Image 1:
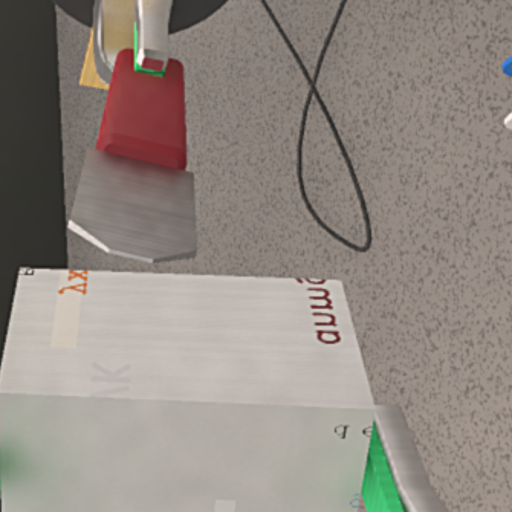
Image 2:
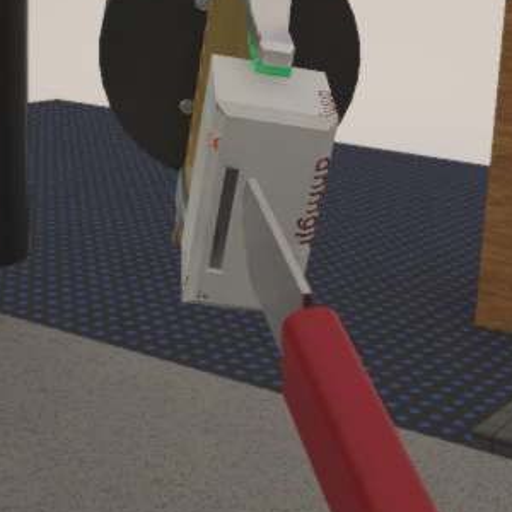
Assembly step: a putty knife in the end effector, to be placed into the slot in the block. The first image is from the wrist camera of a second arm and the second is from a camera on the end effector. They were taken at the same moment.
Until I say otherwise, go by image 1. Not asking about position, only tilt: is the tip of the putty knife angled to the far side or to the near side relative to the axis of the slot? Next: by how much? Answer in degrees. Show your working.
Tip at (130, 256)
50 mm back along its center line: (139, 164)
If it were straight, that would be at (135, 128)
The difference has a component of 35.1 px to the far side
At about 3.93 px/mm, that's 35.1 / 3.93 = 8.9 mm
Its rear end leans asin(8.9 / 50) = 10° that way, so its tip points to the near side
Answer: near side, 10°

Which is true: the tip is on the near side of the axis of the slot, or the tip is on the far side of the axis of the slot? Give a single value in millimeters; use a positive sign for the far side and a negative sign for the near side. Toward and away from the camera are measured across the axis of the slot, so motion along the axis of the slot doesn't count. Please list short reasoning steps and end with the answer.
Image 1: tip at (130, 256), slot at (188, 296)
Image 2: tip at (244, 212), slot at (223, 221)
Let g be the gap along the axis, d the offset away from image 1's camera, and s the offset to the right in image 1
s ≈ -9.9 mm
In image 1 it looks 7.4 mm out along the axis: 0.6 g - 0.8 d - 0.04 s = 7.4
In image 2 it looks 4.5 mm across the axis (right is positive): 0.96 d - 0.27 s = 4.5
Solving: g = 14.2 mm, d = 1.9 mm
Answer: 1.9

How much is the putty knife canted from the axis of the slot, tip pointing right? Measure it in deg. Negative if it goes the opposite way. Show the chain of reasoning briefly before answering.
Tip at (130, 256)
50 mm back along its center line: (139, 164)
If it were straight, that would be at (135, 128)
The difference has a component of 3.9 px right
At about 4.47 px/mm, that's 3.9 / 4.47 = 0.9 mm
Its rear end leans asin(0.9 / 50) = 1° that way, so its tip points left
Answer: -1

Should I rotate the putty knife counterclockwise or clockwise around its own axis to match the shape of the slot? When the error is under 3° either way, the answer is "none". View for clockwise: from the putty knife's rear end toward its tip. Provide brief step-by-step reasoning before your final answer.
Across its tip, its midline runs from (108, 251) to (152, 261)
Matched to the slot, that would run from (108, 255) to (153, 257)
So it's rolled about 12° counterclockwise
Answer: clockwise
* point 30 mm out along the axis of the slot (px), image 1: (183, 201)
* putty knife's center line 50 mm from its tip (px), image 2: (305, 346)
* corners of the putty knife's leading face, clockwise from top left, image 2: (241, 196), (245, 195), (246, 228), (242, 229)
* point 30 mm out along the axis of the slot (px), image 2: (228, 286)
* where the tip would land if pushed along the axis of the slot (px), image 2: (240, 183)
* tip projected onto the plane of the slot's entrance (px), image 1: (129, 305)

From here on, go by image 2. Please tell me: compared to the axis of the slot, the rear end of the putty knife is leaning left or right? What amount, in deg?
right, 10°

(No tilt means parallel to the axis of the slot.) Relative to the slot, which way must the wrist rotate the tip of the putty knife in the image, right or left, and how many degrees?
Right, 10 degrees
